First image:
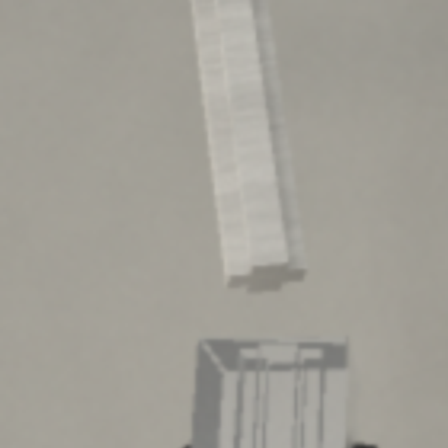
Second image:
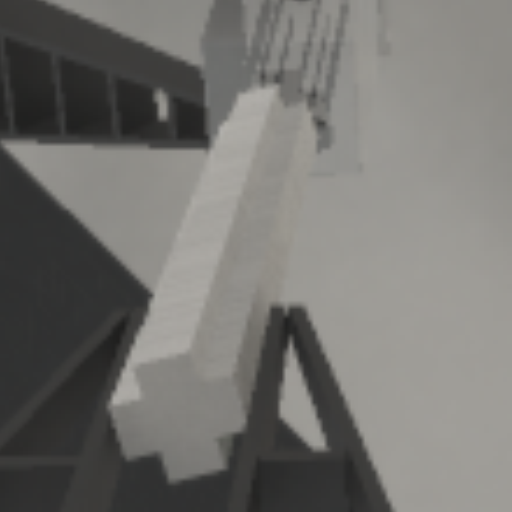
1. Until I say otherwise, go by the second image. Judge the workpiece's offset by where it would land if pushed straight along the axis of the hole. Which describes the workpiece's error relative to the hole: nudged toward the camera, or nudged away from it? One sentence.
It's nudged toward the camera.
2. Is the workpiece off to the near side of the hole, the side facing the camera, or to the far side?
near
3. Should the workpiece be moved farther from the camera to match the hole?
Yes
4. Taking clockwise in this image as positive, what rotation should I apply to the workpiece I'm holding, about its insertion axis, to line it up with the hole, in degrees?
+13°
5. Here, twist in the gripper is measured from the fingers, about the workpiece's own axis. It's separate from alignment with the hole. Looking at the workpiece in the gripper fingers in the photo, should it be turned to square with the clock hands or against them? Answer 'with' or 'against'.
with
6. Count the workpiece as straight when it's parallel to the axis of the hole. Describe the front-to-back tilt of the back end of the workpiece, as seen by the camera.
Leaning toward the camera
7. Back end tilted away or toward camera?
toward
